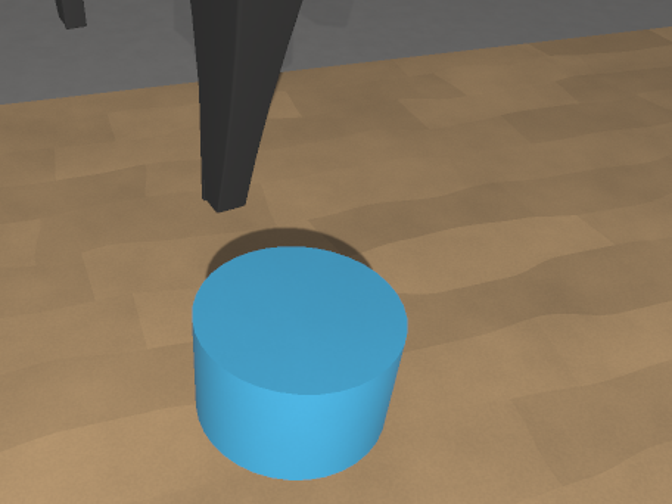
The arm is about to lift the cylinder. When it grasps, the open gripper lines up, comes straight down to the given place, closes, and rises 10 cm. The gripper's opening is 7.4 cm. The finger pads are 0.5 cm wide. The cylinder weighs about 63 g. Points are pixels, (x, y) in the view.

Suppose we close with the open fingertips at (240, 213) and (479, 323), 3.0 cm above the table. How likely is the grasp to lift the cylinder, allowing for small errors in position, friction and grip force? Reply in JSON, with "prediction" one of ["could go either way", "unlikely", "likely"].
{"prediction": "unlikely"}
